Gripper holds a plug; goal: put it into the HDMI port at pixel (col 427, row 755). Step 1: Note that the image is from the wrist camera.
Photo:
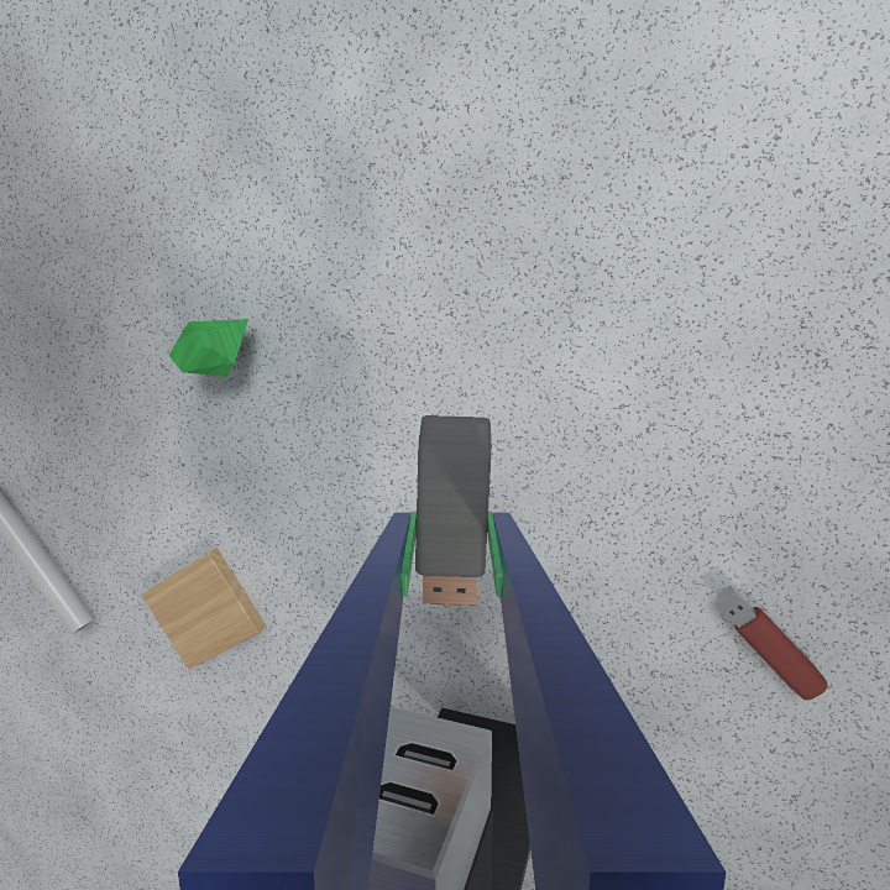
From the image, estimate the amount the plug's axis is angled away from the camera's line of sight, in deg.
62
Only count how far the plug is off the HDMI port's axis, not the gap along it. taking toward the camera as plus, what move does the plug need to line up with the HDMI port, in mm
+23.7 mm
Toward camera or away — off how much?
23.7 mm away from the camera.
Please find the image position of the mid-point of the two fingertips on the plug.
[451, 519]
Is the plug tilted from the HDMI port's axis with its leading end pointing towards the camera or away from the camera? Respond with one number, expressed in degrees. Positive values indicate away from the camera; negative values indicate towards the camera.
-1
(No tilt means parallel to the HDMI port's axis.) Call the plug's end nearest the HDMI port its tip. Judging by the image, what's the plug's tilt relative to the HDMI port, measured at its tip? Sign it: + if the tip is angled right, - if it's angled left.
-2°
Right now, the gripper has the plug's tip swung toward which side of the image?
Left
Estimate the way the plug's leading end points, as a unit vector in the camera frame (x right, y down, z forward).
[-0.04, 0.98, 0.22]
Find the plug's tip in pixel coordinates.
[448, 600]
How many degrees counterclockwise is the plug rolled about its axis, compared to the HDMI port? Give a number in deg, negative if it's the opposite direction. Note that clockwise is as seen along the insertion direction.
19
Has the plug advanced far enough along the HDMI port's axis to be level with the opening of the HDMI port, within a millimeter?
no
